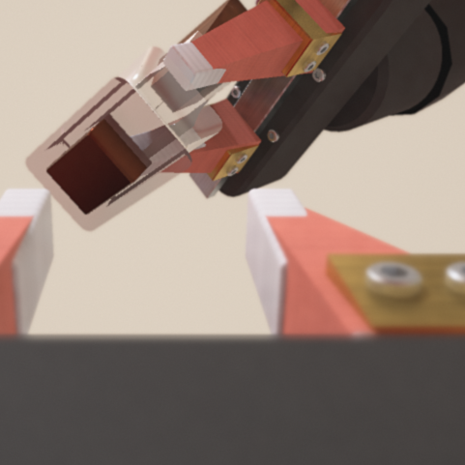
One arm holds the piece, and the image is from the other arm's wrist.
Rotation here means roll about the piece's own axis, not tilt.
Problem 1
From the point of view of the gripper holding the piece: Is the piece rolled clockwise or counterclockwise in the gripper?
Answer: counterclockwise

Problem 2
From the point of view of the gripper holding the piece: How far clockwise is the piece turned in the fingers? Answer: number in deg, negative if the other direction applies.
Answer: -18

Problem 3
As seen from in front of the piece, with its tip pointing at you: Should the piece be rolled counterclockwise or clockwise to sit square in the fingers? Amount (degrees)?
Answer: counterclockwise, 18°
